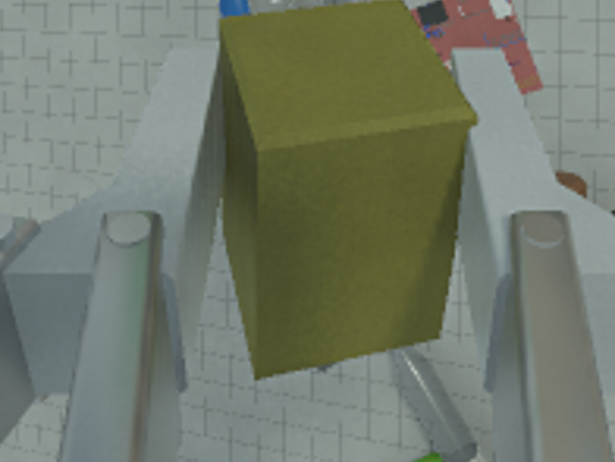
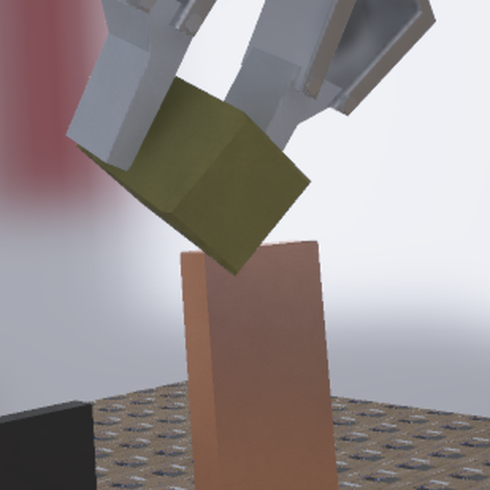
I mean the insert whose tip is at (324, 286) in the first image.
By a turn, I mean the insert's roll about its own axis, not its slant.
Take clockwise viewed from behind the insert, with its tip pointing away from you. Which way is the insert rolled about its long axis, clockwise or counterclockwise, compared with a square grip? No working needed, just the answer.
counterclockwise
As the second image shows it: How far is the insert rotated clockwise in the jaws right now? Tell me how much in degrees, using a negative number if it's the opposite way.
16
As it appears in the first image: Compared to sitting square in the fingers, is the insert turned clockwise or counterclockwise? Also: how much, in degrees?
counterclockwise, 16 degrees
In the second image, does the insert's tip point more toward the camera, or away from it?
toward
